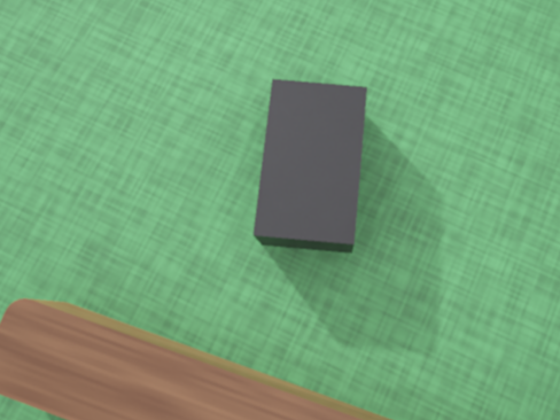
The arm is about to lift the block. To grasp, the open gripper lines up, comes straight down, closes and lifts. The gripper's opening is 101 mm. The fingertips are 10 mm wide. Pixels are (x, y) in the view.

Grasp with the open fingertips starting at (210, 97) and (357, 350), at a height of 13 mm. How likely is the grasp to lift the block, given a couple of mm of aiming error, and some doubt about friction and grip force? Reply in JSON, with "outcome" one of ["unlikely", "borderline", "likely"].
{"outcome": "unlikely"}
